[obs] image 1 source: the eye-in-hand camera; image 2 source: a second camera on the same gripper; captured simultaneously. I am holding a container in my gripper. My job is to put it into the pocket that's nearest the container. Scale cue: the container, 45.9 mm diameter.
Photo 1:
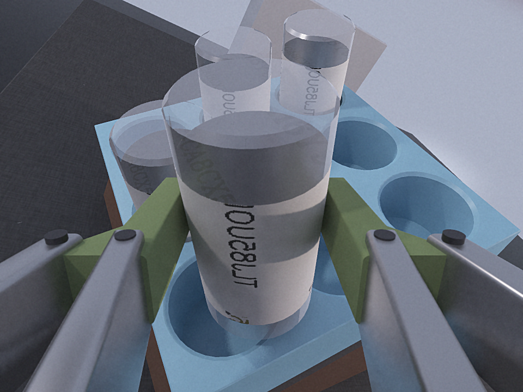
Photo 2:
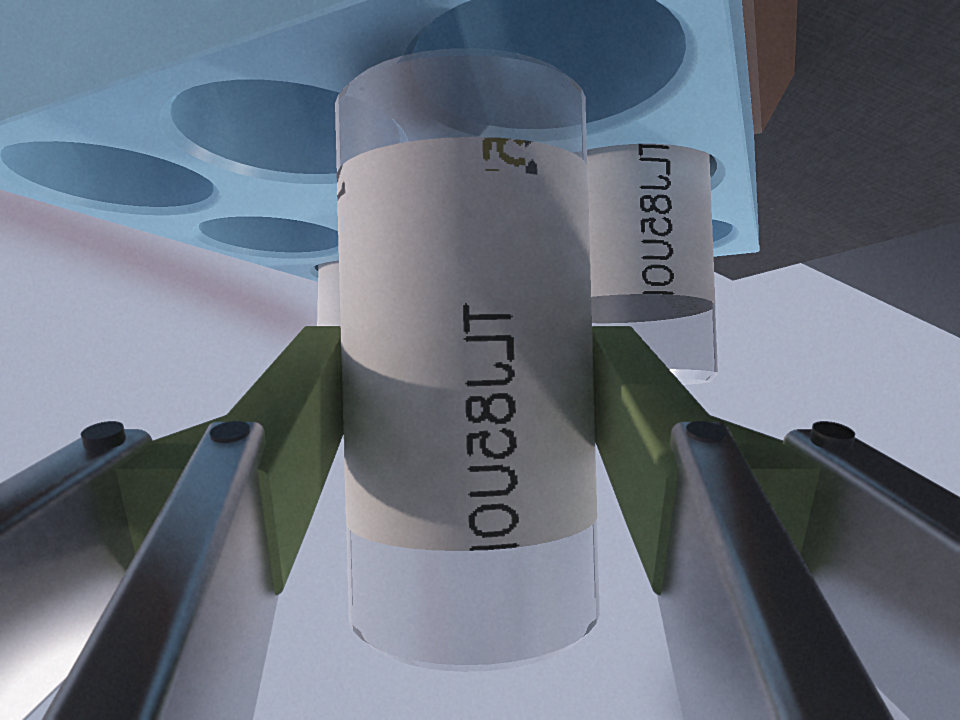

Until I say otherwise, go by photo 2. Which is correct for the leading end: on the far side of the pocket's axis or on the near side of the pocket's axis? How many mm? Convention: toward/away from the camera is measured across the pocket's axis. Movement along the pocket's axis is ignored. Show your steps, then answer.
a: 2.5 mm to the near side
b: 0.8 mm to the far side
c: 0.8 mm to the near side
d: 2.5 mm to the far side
Photo 2: leading end at (460, 102), pocket at (545, 79)
Photo 1: leading end at (258, 290), pocket at (223, 297)
Let g be the gap along the axis, d the offset away from photo 2's camera, and s the offset to the right in photo 2
s ≈ -15.8 mm
In photo 2 it looks 2.8 mm out along the axis: 0.88 g + 0.48 d + 0.03 s = 2.8
In photo 1 it looks -0.1 mm out along the axis: 0.42 g + 0.9 d + 0.14 s = -0.1
Solving: g = 3.3 mm, d = 0.8 mm
Answer: b
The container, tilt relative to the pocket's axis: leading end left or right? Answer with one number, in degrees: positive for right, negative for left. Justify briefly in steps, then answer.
Leading end at (460, 102)
50 mm back along its center line: (467, 370)
If it were straight, that would be at (460, 369)
The difference has a component of 5.7 px right
At about 5.47 px/mm, that's 5.7 / 5.47 = 1.0 mm
Its tail end leans asin(1.0 / 50) = 1° that way, so its leading end points left
Answer: -1
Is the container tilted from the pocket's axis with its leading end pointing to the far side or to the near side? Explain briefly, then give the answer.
If it were straight, the container would be seen about 63° from end-on
It's seen about 68° from end-on
Its tail end leans 68 - 63 = 5° to the far side, so its leading end points to the near side
Answer: near side
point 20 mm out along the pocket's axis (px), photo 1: (219, 275)
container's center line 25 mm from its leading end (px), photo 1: (256, 256)
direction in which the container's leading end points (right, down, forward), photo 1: [0.03, 0.73, 0.68]
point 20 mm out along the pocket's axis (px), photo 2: (546, 184)
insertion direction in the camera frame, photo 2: [0.00, -0.99, 0.10]
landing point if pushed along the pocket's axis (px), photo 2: (460, 84)
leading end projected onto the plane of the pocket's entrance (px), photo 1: (258, 294)
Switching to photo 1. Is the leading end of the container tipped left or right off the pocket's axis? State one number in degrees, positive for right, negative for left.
+1
